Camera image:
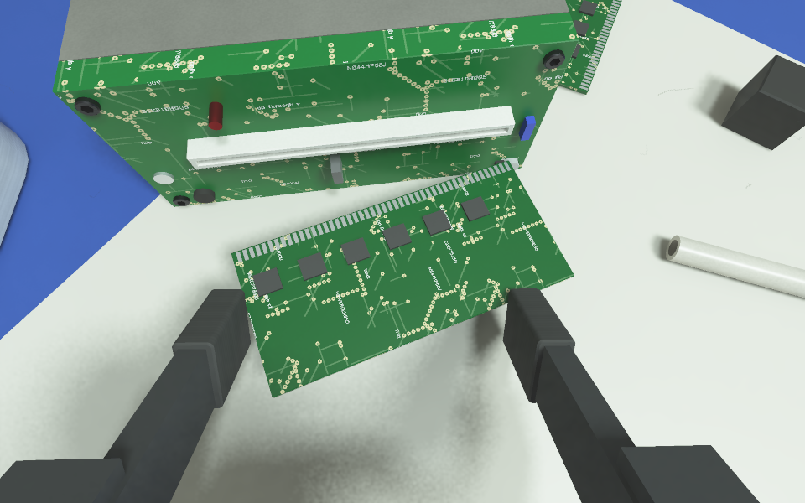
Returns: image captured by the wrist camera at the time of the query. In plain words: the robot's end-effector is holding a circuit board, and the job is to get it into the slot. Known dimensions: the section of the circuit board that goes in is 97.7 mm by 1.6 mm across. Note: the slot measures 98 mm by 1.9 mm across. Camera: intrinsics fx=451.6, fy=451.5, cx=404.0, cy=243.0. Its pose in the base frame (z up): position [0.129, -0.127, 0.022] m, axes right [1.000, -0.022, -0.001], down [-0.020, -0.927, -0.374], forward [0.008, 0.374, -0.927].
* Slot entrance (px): (354, 146)
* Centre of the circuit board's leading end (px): (378, 204)
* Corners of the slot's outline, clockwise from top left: (203, 161), (500, 129), (499, 132), (205, 164)
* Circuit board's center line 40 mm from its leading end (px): (425, 314)
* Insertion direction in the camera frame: [-0.13, -0.92, 0.37]
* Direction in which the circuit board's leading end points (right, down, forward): [-0.38, -0.86, 0.34]
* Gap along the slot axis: 14.3 mm
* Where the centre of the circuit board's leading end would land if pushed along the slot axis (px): (374, 167)
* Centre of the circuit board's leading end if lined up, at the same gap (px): (358, 186)

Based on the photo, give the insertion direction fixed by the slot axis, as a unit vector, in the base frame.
[-0.10, 0.99, 0.00]

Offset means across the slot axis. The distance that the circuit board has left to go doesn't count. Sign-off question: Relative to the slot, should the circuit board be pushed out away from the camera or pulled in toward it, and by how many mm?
In toward the camera, 13.4 mm

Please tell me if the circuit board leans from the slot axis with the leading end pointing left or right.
Left

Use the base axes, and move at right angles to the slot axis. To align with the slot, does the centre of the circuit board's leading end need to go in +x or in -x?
-x

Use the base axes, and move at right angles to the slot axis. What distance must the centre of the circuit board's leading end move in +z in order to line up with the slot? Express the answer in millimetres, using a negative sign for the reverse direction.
13.5

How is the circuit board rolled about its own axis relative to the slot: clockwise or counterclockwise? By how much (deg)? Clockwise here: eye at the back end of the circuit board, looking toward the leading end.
Clockwise, 3 degrees

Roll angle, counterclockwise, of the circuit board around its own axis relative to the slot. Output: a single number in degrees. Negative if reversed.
-3

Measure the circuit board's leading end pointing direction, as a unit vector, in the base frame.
[-0.36, 0.93, 0.01]

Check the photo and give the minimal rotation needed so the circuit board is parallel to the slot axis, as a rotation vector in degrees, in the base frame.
[0, 0, -15]
